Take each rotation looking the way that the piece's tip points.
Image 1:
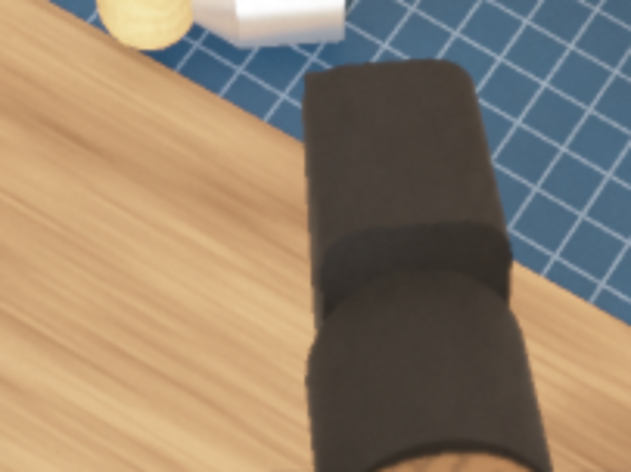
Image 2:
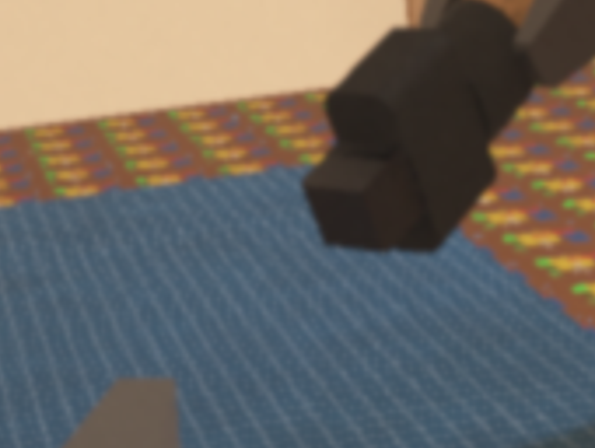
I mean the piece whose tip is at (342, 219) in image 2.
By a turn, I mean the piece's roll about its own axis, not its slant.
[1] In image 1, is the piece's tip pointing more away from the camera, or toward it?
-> Away

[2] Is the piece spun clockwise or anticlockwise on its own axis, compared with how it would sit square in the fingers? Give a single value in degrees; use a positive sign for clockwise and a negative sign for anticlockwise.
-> -1
